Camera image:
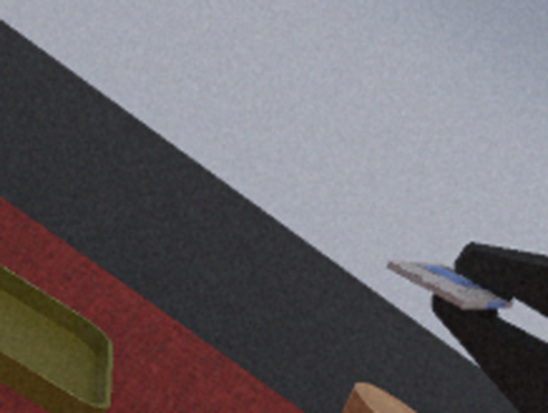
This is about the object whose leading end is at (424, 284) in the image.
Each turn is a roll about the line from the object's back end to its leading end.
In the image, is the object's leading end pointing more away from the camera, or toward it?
toward

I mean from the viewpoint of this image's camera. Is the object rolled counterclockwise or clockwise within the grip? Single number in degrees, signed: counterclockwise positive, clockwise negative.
10
